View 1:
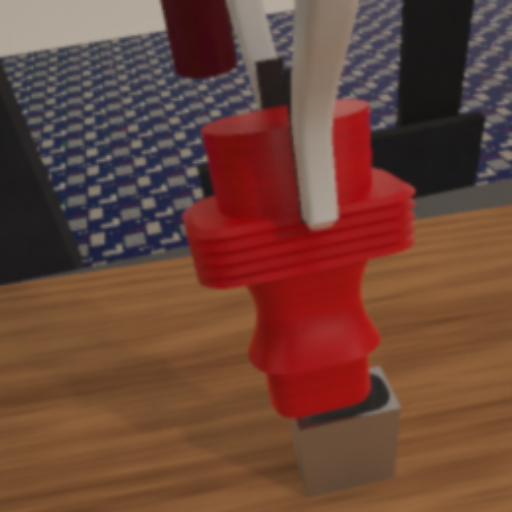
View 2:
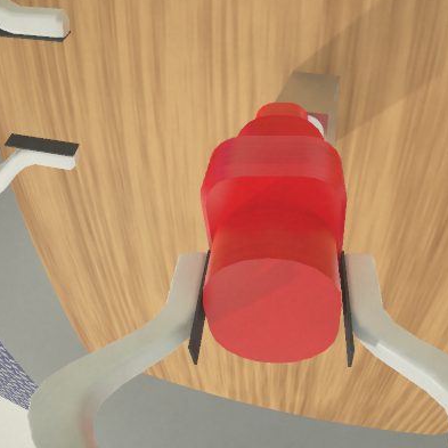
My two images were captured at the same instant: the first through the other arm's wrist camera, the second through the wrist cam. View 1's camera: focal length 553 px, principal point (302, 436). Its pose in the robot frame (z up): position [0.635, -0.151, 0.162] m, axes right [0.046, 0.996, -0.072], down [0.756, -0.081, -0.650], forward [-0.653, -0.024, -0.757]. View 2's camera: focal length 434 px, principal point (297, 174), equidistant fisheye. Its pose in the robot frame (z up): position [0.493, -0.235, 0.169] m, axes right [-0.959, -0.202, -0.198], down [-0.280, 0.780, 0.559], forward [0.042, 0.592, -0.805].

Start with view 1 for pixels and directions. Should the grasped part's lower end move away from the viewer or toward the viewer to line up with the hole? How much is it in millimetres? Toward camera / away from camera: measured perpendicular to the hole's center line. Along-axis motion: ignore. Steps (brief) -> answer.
View 1: leading end at (319, 396), hole at (341, 396)
View 2: leading end at (282, 139), hole at (298, 150)
Let g be the gap along the axis, d the offset away from view 1's camera, and s the offset to the right in view 1
s ≈ -7.2 mm
In view 1 it looks 0.4 mm out along the axis: 0.7 g + 0.71 d + 0.02 s = 0.4
In view 2 it looks -6.9 mm across the axis (right is positive): 1.0 d + 0.05 s = -6.9
Solving: g = 7.4 mm, d = -6.5 mm
Answer: away, 6.5 mm
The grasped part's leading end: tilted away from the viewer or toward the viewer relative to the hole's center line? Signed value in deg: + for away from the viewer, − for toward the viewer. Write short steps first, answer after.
If it were straight, the grasped part would be seen about 45° from end-on
It's seen about 56° from end-on
Its rear end leans 56 - 45 = 11° away from the viewer, so its leading end points toward the viewer
Answer: -11
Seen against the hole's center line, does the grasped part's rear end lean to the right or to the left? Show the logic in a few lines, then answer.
Leading end at (319, 396)
50 mm back along its center line: (300, 242)
If it were straight, that would be at (310, 258)
The difference has a component of 10.3 px to the left
At about 3.81 px/mm, that's 10.3 / 3.81 = 2.7 mm
Its rear end leans asin(2.7 / 50) = 3° that way, so its leading end points to the right
Answer: left
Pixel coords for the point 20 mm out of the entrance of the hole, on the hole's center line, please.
(340, 351)
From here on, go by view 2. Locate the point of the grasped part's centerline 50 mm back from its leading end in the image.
(277, 230)
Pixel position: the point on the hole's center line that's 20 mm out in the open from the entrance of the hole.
(287, 179)
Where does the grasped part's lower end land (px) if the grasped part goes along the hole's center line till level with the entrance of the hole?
(286, 130)
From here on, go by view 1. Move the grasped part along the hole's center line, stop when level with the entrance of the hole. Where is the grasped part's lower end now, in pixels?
(321, 411)
